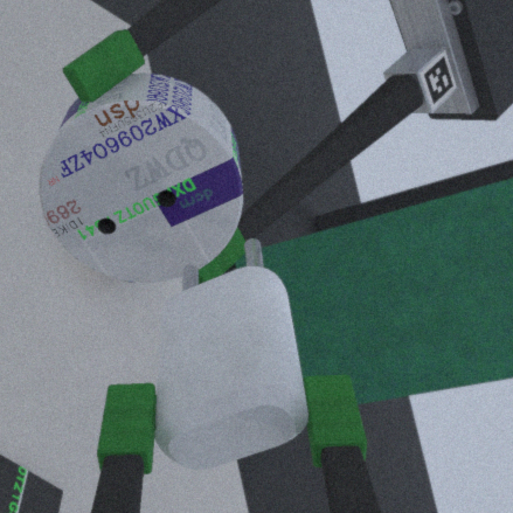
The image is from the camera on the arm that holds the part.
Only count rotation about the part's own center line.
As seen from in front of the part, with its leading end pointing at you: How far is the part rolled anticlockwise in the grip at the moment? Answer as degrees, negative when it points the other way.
-24

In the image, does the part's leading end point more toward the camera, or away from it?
Away
